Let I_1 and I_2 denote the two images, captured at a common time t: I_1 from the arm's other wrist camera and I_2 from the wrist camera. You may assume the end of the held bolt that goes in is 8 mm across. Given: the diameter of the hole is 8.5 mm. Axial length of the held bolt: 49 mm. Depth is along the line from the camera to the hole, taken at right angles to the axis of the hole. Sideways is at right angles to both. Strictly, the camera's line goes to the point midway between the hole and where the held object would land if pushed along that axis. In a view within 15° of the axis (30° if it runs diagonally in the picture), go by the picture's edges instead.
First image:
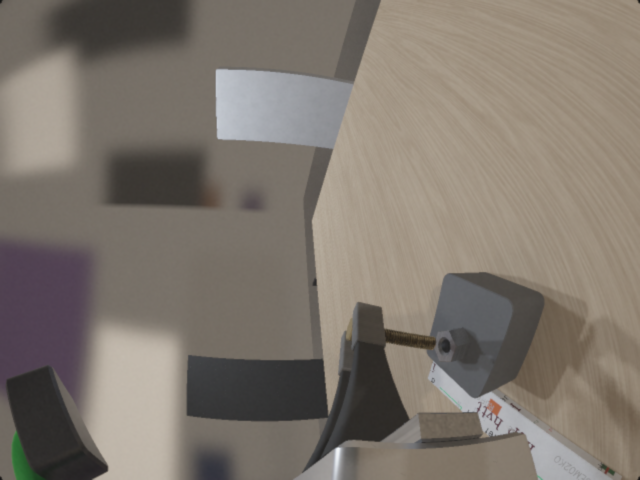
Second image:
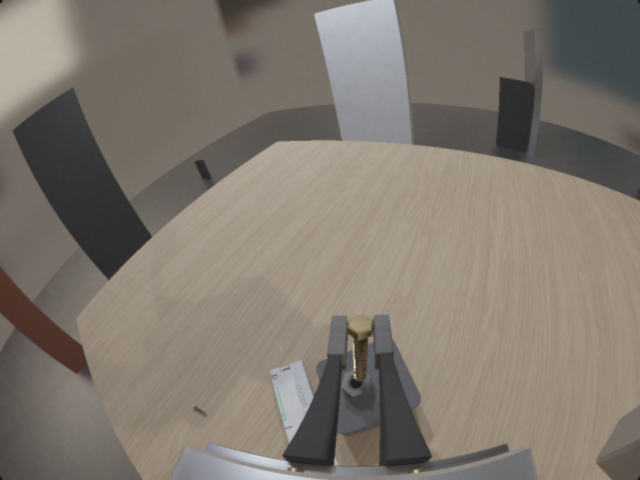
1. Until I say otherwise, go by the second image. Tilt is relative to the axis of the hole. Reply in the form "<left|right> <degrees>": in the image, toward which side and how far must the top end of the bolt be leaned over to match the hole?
left 9
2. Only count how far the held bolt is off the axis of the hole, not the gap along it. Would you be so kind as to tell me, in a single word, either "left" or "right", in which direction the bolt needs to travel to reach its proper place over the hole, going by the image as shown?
left
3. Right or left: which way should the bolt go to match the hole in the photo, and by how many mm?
Left, 3.7 mm
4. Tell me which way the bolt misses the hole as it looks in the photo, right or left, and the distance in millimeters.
Right, 3.7 millimeters
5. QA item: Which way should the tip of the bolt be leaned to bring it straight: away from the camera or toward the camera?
The tip should be leaned 15° away from the camera.
